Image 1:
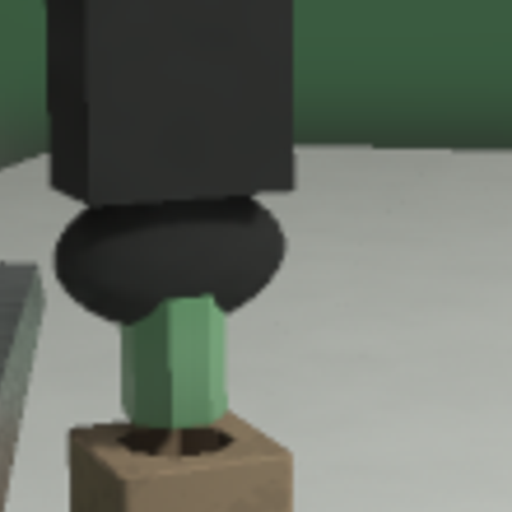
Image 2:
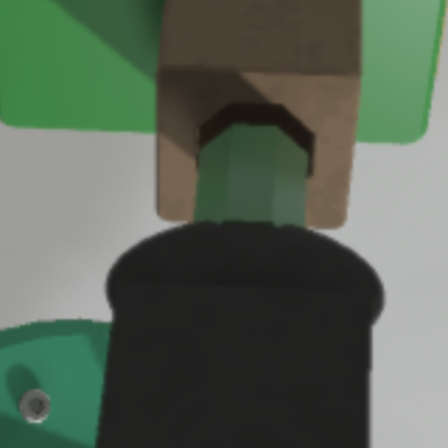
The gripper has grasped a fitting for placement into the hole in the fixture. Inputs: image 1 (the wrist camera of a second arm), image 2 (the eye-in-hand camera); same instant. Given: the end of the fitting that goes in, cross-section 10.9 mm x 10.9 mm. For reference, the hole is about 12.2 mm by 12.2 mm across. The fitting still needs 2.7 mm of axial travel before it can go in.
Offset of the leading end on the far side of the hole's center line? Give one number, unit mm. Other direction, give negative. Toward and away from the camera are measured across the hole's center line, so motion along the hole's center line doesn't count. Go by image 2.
-0.4
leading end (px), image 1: [174, 415]
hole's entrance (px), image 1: [176, 440]
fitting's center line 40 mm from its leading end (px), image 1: [168, 57]
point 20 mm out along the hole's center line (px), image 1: [173, 265]
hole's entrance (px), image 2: [254, 152]
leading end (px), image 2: [252, 166]
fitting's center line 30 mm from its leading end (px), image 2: [238, 379]
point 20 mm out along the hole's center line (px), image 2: [244, 287]
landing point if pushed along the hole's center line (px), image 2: [254, 149]
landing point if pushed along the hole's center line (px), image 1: [175, 439]
